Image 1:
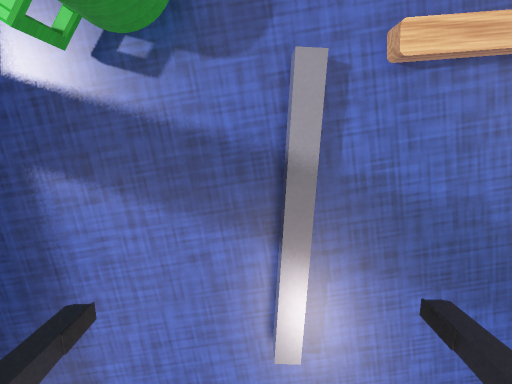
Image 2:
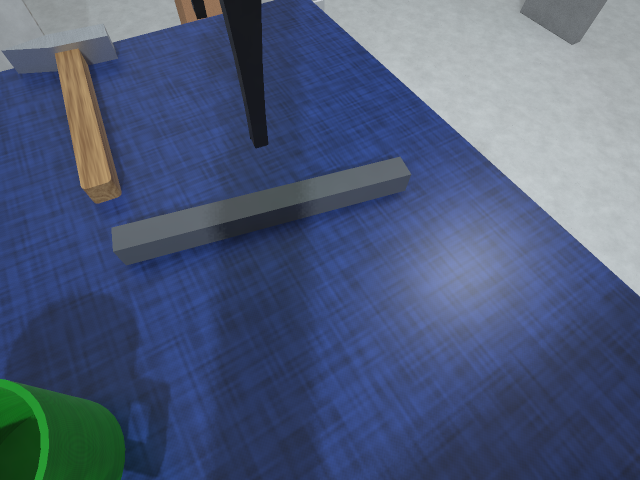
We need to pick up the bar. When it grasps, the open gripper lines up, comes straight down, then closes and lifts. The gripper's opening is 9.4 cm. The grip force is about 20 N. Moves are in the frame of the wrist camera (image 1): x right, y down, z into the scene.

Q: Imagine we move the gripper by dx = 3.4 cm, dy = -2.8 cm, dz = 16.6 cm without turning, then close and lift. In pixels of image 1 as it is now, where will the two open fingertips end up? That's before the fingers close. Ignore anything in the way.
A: (241, 199) and (350, 198)

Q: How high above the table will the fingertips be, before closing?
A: 0.6 cm

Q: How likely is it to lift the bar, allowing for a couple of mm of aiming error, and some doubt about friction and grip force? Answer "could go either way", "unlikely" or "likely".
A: likely
